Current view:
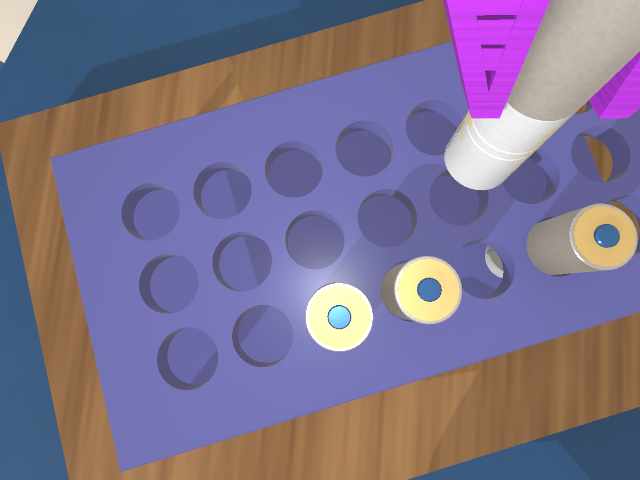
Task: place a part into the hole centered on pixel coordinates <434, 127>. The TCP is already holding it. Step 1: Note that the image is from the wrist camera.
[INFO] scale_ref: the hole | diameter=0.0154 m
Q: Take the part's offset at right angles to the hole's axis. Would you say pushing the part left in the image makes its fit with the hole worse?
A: No

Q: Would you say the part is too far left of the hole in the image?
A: No

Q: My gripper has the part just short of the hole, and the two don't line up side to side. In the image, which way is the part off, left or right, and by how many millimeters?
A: Right, 4 mm

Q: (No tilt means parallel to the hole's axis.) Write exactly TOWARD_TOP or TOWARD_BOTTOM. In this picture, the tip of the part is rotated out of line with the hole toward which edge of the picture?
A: TOWARD_BOTTOM

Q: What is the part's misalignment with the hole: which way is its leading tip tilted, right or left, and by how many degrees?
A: Left, 3 degrees

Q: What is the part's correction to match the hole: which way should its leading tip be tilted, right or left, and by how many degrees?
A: Right, 3 degrees

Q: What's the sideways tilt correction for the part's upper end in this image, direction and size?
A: Left, 3°

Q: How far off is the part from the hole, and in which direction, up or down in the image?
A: 15 mm down

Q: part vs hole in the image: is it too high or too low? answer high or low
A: low

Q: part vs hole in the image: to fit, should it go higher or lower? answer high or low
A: high
